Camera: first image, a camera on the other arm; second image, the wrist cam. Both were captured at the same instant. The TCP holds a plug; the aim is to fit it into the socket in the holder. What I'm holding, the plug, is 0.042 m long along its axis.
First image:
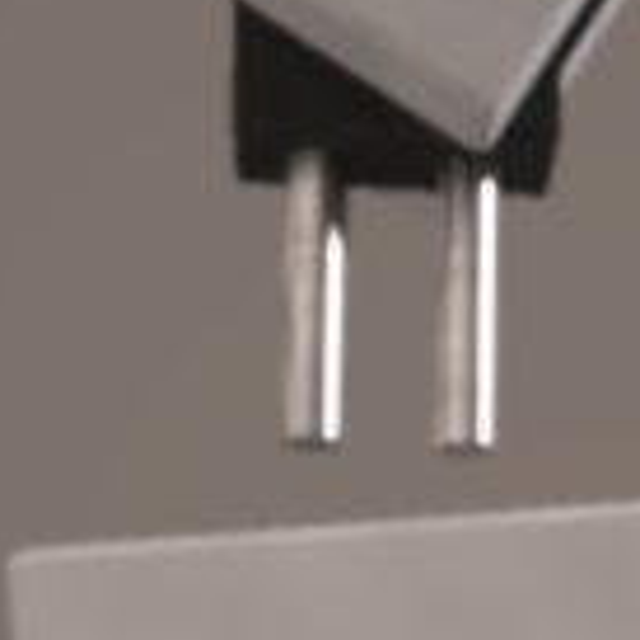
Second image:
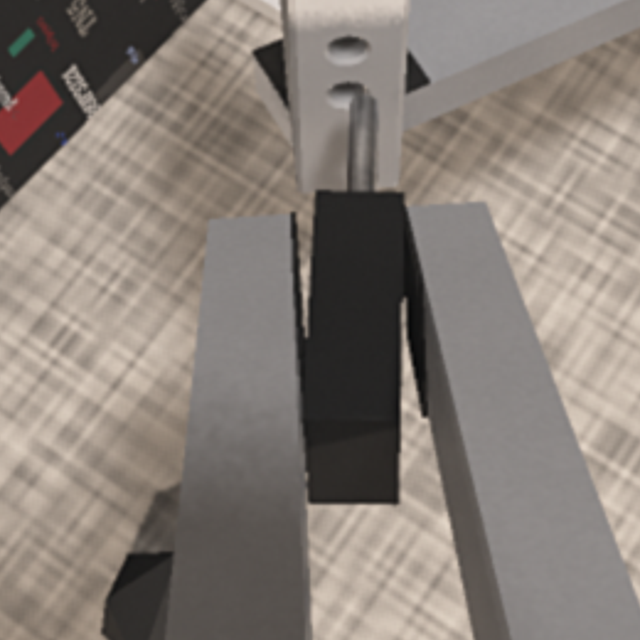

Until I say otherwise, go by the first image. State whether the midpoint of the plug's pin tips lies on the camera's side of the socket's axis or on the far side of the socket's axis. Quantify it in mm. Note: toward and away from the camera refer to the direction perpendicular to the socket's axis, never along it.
Camera's side, 1.7 mm
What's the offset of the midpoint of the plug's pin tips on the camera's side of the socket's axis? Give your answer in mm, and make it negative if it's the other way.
1.7
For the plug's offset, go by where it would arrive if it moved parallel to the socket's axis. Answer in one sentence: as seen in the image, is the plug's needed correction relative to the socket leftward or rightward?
Its needed correction is rightward.
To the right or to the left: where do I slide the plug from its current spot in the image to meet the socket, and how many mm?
To the right, 4.5 mm
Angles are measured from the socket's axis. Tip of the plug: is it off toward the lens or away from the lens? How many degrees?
Toward the lens, 7°
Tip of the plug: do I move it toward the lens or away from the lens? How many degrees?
Away from the lens, 7°
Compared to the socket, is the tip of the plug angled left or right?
Left.
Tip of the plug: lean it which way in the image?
Right
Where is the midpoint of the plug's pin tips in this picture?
(389, 446)
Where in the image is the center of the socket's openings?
(481, 526)
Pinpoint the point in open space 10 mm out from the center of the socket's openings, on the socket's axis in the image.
(465, 338)
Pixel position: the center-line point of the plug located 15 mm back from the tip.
(394, 170)
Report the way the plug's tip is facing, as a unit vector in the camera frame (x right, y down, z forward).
[0.00, 0.99, -0.15]
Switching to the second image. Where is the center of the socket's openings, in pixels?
(347, 73)
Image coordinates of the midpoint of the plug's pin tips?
(364, 129)
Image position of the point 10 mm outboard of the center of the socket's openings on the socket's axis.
(356, 148)
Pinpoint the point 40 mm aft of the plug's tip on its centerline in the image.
(353, 445)
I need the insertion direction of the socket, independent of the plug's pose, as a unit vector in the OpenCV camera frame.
[-0.14, -0.86, 0.50]
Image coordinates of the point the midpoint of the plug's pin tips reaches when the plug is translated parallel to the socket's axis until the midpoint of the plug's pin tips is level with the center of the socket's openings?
(361, 97)
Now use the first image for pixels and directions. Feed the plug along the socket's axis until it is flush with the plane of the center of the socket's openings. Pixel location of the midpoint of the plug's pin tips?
(396, 530)
